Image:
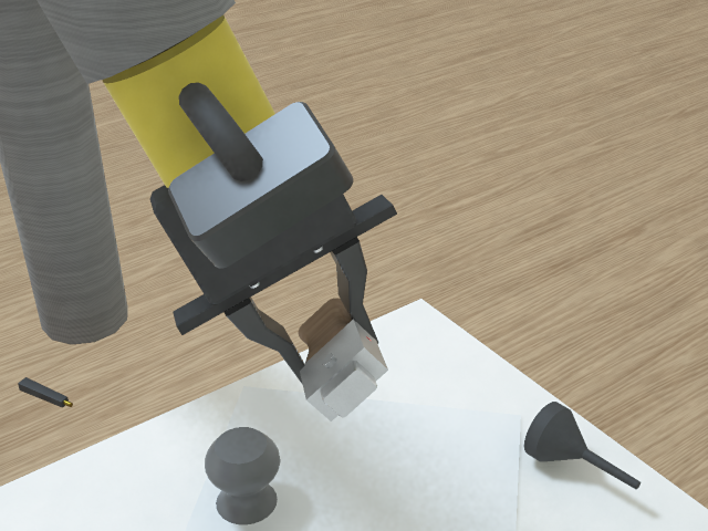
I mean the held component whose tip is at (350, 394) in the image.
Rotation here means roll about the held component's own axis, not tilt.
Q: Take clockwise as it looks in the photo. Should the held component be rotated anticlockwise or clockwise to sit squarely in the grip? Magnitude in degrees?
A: clockwise, 16.8°

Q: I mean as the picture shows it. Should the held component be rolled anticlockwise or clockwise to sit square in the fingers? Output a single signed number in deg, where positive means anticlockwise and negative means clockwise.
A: -16.8

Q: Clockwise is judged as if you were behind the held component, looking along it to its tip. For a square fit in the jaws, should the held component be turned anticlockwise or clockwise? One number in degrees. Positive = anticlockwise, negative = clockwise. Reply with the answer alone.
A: 16.8
